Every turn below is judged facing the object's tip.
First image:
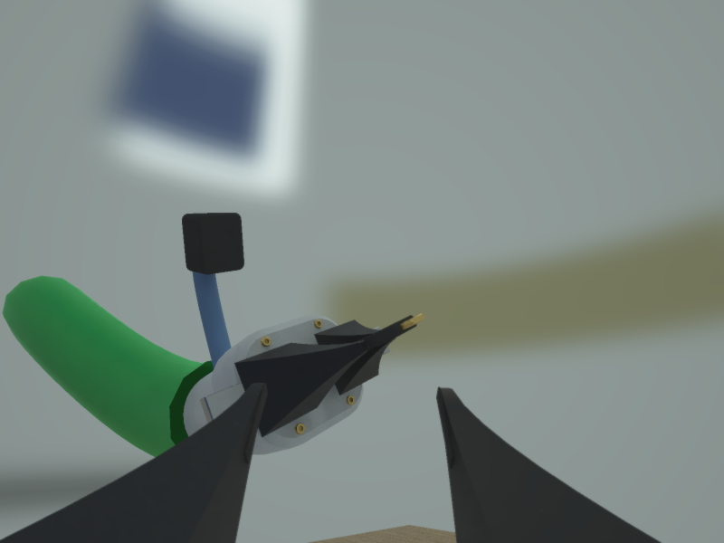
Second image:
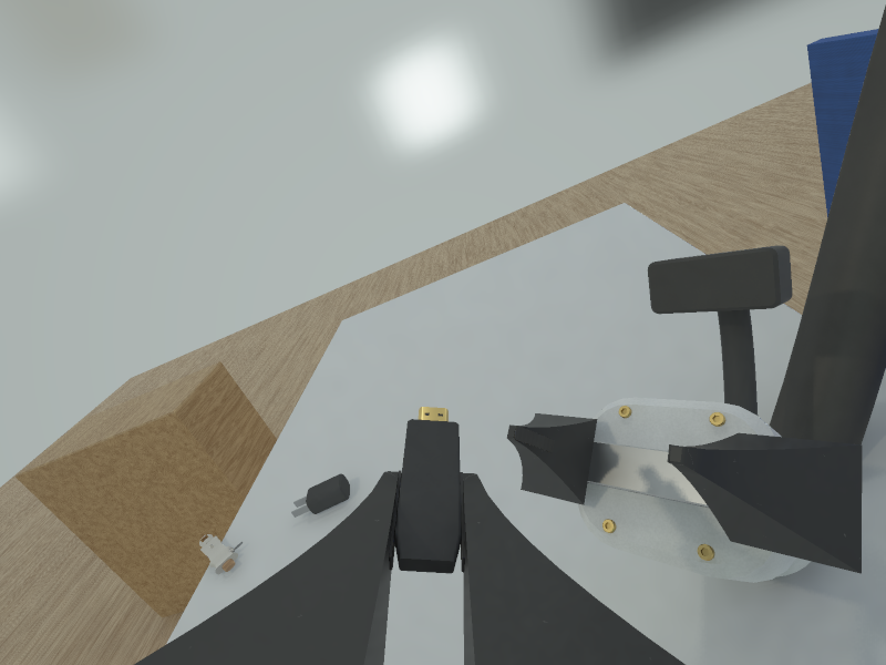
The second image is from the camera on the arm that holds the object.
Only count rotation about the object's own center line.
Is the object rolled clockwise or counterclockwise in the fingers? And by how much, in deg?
counterclockwise, 3 deg
